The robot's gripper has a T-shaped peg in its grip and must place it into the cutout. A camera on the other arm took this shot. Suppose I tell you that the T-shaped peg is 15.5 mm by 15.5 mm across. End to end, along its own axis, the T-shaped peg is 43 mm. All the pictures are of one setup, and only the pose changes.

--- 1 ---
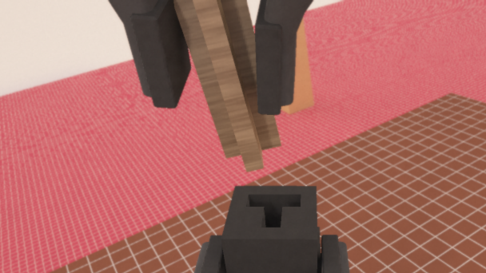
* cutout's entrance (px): (272, 210)
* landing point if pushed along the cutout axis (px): (259, 213)

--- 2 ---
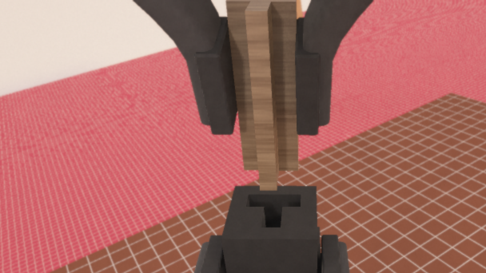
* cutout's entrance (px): (272, 210)
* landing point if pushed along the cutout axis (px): (272, 210)

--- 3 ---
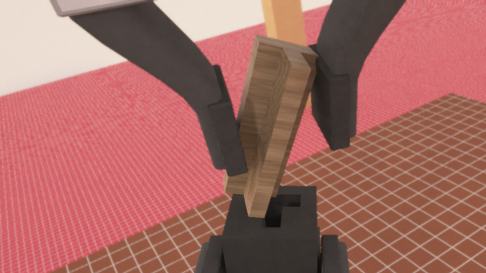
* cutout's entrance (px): (272, 210)
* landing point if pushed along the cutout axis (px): (253, 211)

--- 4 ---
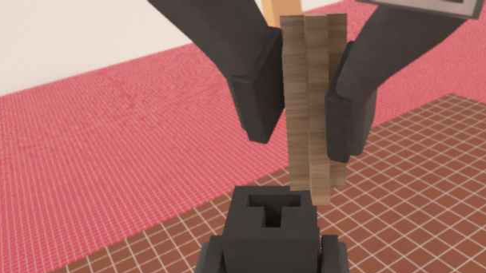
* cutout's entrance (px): (272, 210)
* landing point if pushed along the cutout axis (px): (318, 223)

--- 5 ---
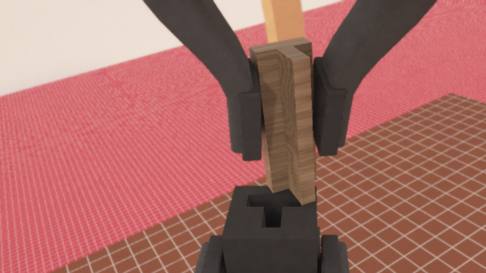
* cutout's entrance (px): (272, 210)
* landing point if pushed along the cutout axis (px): (298, 191)
